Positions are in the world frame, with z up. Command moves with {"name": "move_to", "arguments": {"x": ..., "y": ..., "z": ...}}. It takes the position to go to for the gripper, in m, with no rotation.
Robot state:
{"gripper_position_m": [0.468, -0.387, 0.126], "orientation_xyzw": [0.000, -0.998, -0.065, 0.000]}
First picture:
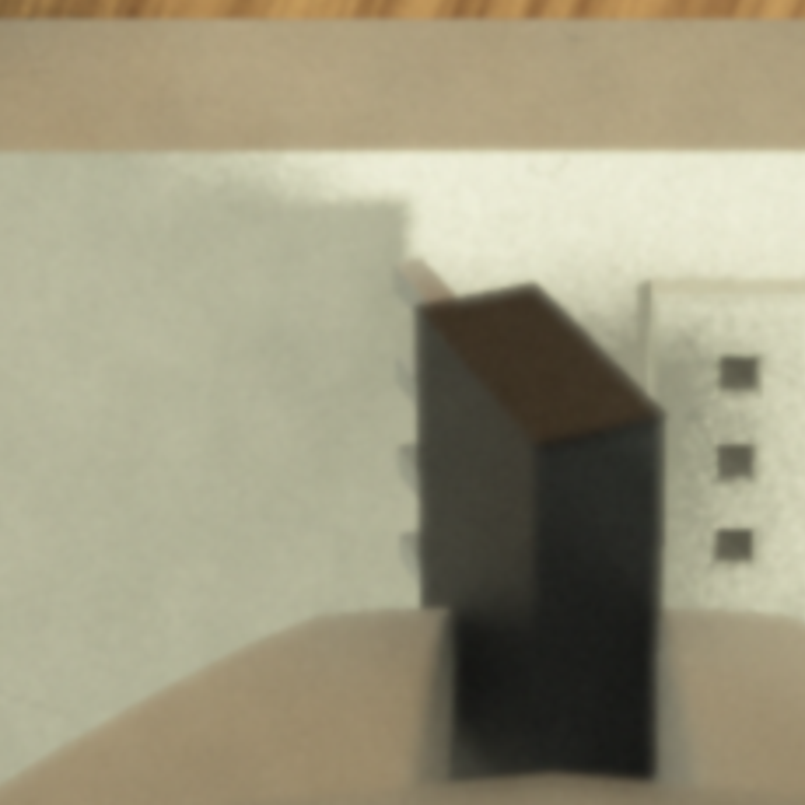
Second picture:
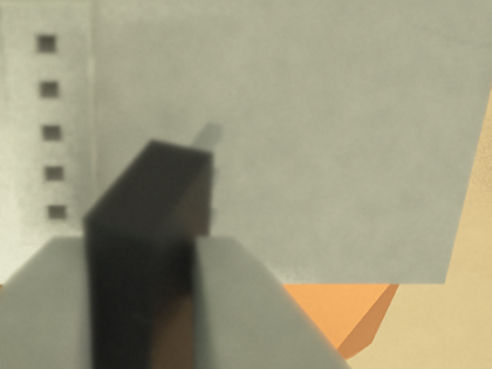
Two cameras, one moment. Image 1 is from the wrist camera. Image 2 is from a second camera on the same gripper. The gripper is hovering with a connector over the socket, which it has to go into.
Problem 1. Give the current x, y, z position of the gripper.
[0.468, -0.387, 0.126]

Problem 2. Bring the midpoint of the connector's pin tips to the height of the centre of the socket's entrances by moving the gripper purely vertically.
{"name": "move_to", "arguments": {"x": 0.468, "y": -0.387, "z": 0.122}}
